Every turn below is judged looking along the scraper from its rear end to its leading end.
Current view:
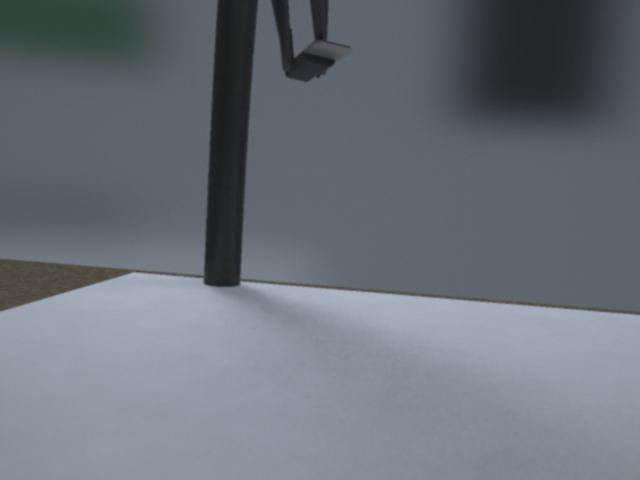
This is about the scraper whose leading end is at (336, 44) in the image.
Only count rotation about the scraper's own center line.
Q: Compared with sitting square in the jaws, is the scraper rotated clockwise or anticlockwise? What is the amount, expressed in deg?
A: Anticlockwise, 7°
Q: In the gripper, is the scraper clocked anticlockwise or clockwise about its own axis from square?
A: Anticlockwise
